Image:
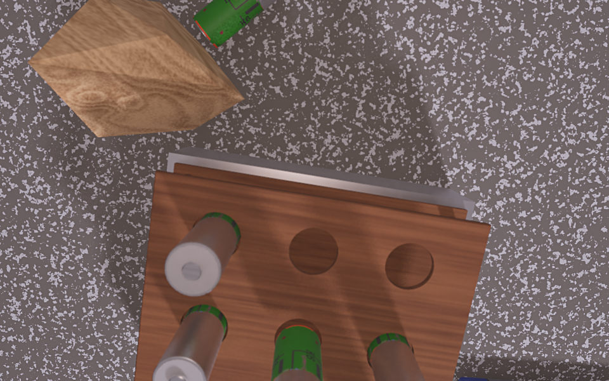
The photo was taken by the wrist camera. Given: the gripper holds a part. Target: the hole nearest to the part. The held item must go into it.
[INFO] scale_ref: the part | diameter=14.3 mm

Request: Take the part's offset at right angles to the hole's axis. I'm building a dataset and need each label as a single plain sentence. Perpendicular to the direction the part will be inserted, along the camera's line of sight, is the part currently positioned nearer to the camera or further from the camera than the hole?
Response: It is positioned nearer to the camera.
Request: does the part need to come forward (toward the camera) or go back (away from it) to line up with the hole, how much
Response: back, 3 mm
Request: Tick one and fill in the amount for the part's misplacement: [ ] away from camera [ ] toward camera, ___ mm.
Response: Toward camera, 3 mm
